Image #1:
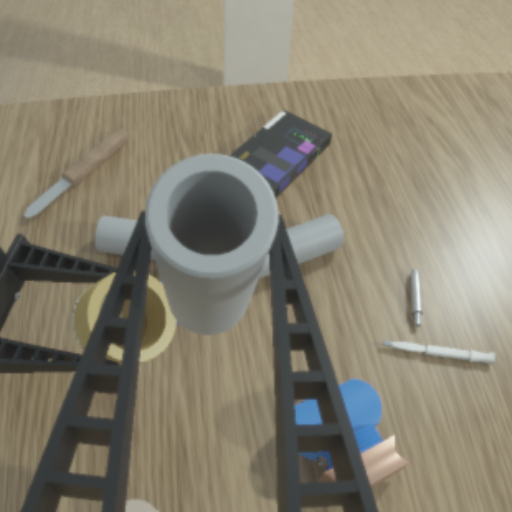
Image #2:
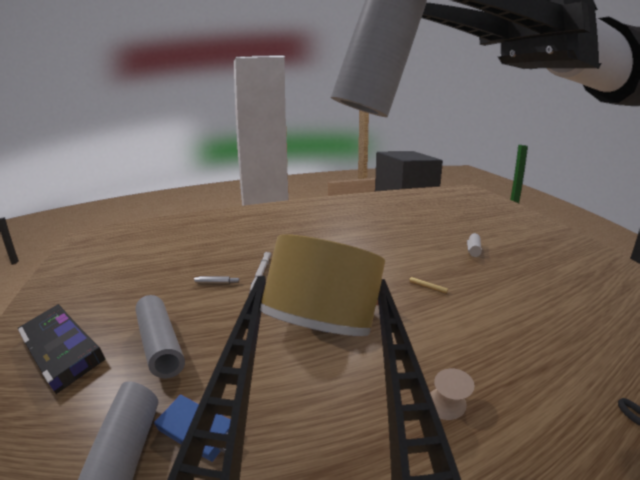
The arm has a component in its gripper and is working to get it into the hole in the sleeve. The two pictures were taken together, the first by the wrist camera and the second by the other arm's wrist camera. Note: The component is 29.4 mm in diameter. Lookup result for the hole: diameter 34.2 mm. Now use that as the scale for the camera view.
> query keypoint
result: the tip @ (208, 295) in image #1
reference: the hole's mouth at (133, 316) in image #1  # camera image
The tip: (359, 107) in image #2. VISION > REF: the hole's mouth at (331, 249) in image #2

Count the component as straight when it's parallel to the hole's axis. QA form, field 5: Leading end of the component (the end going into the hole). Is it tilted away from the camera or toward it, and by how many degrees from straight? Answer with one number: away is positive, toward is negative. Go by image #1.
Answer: 24°
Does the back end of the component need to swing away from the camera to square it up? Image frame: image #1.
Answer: Yes
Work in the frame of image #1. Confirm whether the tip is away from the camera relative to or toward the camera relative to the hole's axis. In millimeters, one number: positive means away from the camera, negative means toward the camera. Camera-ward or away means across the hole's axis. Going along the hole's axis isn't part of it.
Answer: 3.5
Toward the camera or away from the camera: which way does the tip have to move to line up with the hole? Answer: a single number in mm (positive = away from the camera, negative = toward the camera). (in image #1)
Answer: -3.5
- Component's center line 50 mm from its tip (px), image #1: (209, 255)
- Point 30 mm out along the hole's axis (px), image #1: (156, 308)
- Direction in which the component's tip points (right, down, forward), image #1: [0.00, 0.47, 0.88]
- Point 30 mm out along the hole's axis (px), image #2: (346, 181)
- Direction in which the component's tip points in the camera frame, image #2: [-0.31, 0.90, 0.30]
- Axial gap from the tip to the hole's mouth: 70.9 mm
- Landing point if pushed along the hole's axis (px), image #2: (327, 249)
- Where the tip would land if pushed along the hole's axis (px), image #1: (140, 316)
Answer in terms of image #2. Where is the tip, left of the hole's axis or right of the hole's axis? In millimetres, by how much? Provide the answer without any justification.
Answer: Left, 1.4 mm
